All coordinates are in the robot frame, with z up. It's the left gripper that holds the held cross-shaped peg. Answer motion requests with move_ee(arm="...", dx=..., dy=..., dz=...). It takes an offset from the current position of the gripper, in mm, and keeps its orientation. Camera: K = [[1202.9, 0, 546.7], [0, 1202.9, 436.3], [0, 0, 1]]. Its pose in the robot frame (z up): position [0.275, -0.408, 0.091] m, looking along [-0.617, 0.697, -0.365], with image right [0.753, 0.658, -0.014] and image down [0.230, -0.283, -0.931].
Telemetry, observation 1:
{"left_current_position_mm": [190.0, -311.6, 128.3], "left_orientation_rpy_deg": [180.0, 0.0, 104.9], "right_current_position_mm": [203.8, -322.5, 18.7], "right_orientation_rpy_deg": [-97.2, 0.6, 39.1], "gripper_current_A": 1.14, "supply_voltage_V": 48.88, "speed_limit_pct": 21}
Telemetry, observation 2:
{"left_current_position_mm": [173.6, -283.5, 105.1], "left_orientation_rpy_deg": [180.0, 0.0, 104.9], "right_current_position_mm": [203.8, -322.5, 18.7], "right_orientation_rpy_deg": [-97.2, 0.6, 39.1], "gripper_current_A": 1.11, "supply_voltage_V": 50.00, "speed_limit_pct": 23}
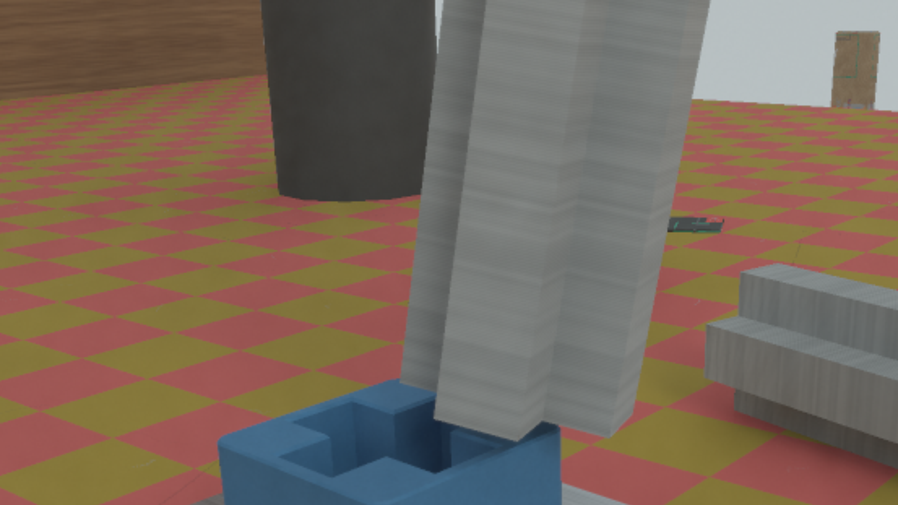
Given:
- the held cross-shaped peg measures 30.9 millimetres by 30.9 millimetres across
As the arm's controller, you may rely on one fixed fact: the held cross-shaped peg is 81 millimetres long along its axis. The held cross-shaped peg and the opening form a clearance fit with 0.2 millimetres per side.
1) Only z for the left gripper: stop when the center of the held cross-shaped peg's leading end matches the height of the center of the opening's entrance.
move_ee(arm="left", dx=0.0, dy=0.0, dz=-5.3)

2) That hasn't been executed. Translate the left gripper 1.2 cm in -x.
move_ee(arm="left", dx=-12.0, dy=0.0, dz=0.0)

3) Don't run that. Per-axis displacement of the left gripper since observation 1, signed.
[-16.4, 28.1, -23.2]
